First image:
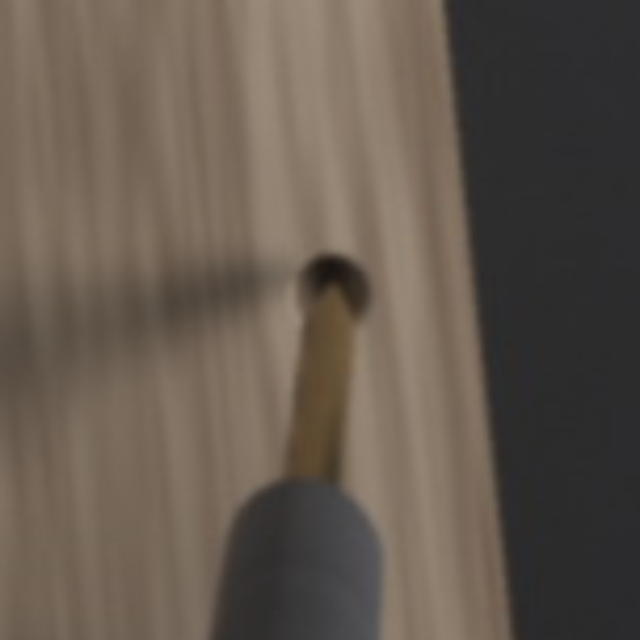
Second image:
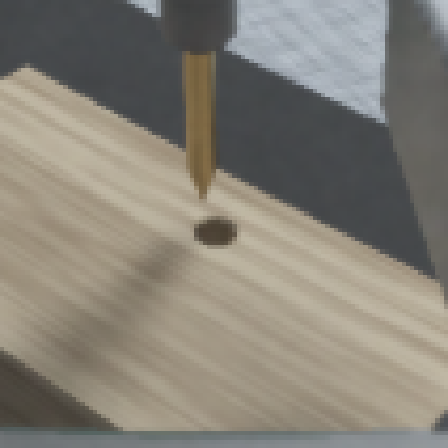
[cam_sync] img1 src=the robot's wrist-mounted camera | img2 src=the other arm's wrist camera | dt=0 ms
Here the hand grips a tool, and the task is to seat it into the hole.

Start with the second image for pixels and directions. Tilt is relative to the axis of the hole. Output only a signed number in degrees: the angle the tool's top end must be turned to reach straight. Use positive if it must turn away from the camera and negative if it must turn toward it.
4.5
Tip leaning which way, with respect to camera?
Away from the camera.
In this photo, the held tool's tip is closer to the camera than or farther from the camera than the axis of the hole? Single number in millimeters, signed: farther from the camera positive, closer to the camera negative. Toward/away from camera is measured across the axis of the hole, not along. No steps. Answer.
2.0
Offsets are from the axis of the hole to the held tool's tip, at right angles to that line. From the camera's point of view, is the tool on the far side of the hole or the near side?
The far side
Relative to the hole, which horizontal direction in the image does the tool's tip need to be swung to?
Left
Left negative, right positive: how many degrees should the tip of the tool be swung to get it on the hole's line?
-4.7°
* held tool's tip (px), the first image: (334, 286)
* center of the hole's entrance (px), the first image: (330, 295)
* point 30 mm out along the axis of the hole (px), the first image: (351, 557)
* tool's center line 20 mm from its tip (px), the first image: (316, 446)
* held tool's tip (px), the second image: (202, 199)
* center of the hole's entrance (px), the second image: (215, 231)
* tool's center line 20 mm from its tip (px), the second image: (200, 94)
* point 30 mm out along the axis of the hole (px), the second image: (231, 63)
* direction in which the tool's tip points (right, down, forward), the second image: [0.04, 0.86, 0.50]
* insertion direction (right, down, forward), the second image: [-0.05, 0.90, 0.44]
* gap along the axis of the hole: 4.1 mm
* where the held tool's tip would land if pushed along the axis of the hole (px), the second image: (200, 220)
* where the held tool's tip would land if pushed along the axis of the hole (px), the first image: (331, 258)
